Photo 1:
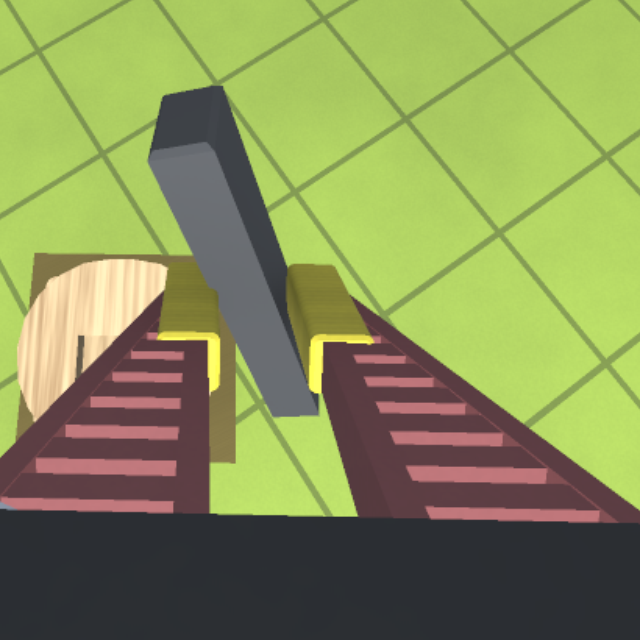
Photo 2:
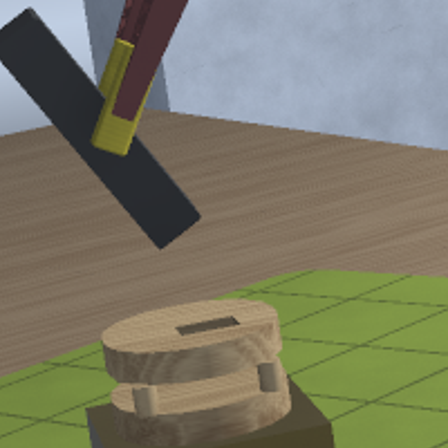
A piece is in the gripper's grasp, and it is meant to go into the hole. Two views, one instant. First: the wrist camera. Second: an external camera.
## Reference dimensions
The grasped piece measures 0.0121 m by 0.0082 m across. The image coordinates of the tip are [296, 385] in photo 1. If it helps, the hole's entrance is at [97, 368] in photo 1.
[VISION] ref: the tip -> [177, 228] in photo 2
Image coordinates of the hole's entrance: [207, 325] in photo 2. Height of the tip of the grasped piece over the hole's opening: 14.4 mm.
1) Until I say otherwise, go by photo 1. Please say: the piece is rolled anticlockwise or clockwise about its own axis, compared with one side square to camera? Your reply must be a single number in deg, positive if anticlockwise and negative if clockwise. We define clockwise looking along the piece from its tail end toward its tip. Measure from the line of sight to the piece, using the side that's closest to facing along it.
-21

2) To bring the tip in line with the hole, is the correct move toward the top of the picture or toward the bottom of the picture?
Up

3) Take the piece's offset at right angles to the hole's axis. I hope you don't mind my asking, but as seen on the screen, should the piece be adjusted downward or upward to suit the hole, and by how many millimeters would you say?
Upward, 3 mm

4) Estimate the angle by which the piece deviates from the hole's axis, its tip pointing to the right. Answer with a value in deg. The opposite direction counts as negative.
16

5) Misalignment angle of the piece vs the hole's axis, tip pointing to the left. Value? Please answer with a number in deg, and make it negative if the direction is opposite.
-16

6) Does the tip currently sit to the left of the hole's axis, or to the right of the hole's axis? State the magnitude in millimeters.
39 mm right

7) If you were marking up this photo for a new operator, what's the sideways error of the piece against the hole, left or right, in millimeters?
Right, 39 mm

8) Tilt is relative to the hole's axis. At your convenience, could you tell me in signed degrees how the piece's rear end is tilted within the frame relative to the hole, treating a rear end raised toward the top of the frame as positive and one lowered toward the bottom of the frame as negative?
+30°
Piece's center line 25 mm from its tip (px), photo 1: [263, 305]
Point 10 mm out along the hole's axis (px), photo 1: [88, 369]
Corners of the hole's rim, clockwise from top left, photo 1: [78, 334], [120, 335], [116, 402], [73, 401]
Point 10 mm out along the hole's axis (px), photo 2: [200, 279]
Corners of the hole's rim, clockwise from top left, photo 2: [174, 327], [232, 315], [240, 324], [181, 335]
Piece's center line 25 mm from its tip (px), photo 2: [115, 153]
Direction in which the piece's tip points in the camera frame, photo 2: [0.54, 0.72, 0.43]
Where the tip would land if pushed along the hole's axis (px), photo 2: [187, 289]
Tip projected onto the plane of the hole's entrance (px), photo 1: [288, 382]
